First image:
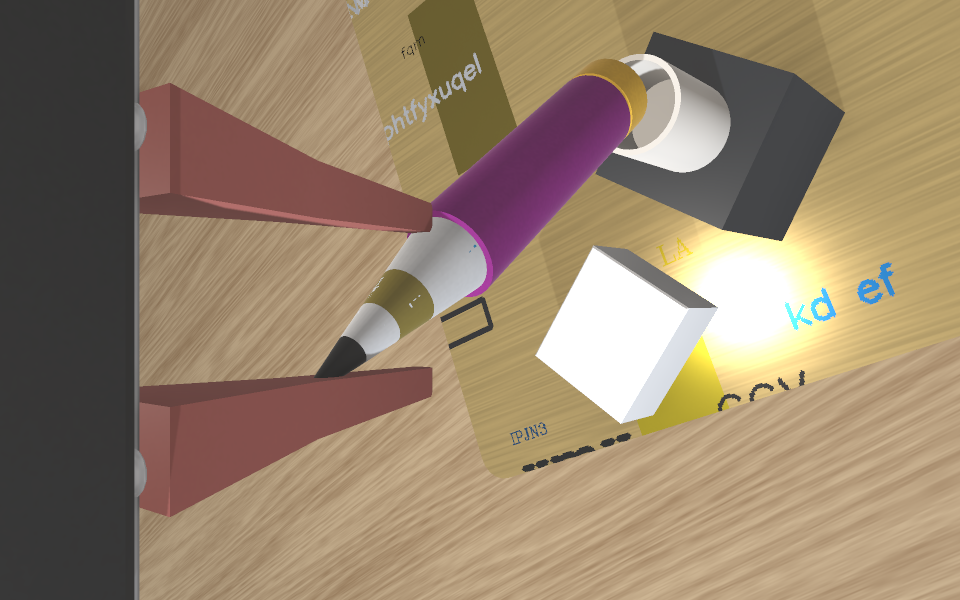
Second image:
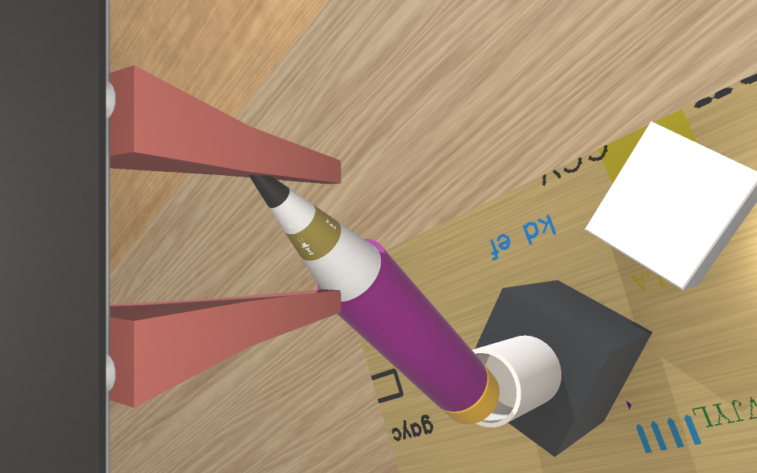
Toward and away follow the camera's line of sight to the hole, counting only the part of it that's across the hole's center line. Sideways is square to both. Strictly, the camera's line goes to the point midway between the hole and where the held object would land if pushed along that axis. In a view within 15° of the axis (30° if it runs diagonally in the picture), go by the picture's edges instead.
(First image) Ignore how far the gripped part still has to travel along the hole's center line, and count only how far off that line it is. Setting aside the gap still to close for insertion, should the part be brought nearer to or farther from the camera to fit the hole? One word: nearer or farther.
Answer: nearer
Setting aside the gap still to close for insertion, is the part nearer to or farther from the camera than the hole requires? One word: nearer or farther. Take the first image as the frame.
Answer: farther
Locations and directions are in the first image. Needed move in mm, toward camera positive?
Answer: 0.9 mm
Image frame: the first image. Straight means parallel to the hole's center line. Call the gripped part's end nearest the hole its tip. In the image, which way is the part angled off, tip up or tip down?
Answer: Tip up
